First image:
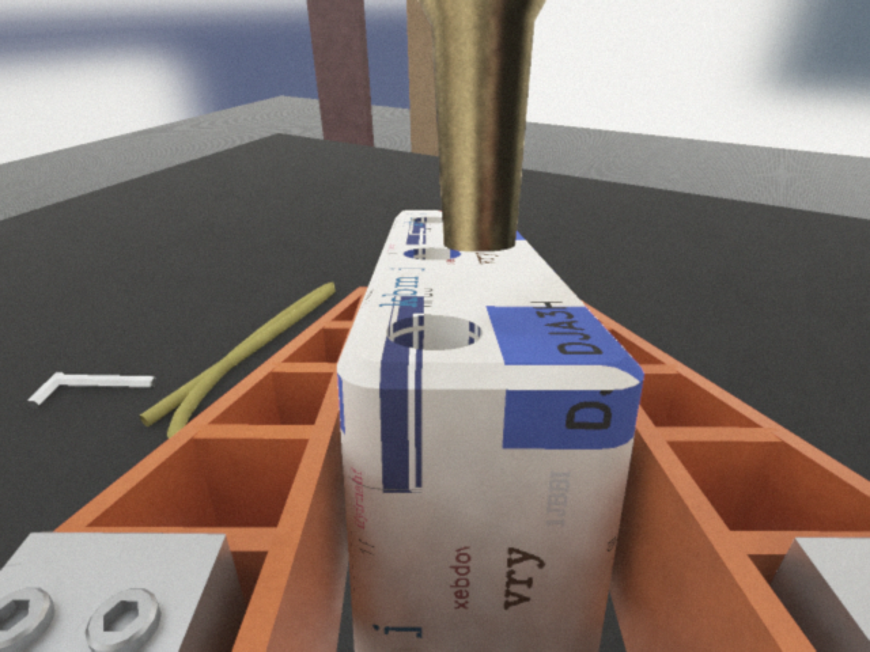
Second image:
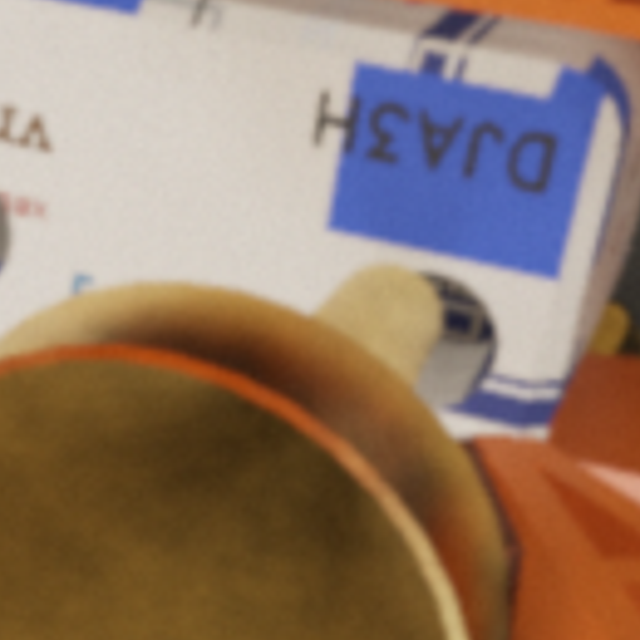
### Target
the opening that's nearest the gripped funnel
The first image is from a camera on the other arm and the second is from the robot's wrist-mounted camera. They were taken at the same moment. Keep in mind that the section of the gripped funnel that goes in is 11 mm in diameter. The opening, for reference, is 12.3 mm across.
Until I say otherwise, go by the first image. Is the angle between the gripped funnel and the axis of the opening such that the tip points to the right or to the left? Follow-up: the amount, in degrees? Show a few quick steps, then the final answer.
Tip at (479, 244)
20 mm back along its center line: (482, 64)
If it were straight, that would be at (486, 64)
The difference has a component of 4.3 px to the left
At about 9.16 px/mm, that's 4.3 / 9.16 = 0.5 mm
Its tail end leans asin(0.5 / 20) = 1° that way, so its tip points to the right
=> right, 1 deg

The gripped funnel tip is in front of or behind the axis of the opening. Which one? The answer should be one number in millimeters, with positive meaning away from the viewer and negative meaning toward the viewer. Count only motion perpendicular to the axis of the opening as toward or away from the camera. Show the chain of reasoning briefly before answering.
The first image: tip at (479, 244), opening at (434, 331)
The second image: tip at (386, 316), opening at (425, 340)
Let g be the gap along the axis, d the offset away from the first image's camera, and s the offset to the right in the first image
s ≈ 5.3 mm
In the first image it looks 10.7 mm out along the axis: 0.93 g + 0.36 d - 0.02 s = 10.7
In the second image it looks -3.7 mm across the axis (right is positive): -0.95 d - 0.3 s = -3.7
Solving: g = 10.8 mm, d = 2.2 mm
=> 2.2
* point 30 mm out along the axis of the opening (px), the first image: (436, 69)
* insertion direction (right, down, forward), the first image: [0.00, 0.94, 0.34]
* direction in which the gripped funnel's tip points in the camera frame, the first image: [0.02, 0.94, 0.34]
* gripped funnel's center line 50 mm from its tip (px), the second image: (173, 609)
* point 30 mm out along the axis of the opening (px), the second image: (333, 477)
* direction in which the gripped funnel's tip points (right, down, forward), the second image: [0.39, -0.45, 0.81]
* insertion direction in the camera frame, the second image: [0.38, -0.43, 0.82]
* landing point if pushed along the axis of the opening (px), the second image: (417, 275)
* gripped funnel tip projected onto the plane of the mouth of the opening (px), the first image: (476, 326)

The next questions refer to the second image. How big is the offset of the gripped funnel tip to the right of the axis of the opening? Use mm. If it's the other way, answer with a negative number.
-1.3
